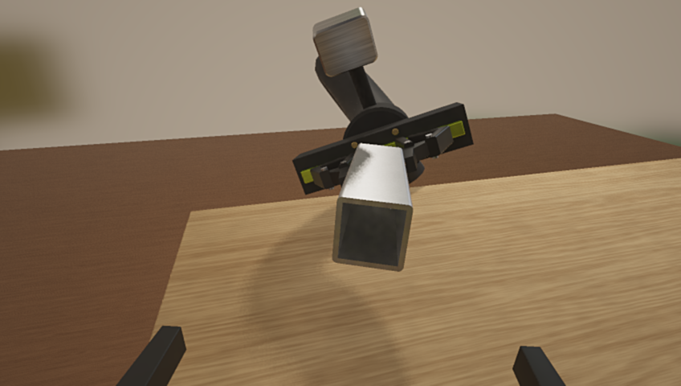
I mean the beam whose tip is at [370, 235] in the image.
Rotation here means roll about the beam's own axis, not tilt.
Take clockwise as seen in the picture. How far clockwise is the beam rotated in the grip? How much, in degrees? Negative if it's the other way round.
24
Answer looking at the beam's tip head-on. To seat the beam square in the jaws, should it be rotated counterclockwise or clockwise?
Counterclockwise
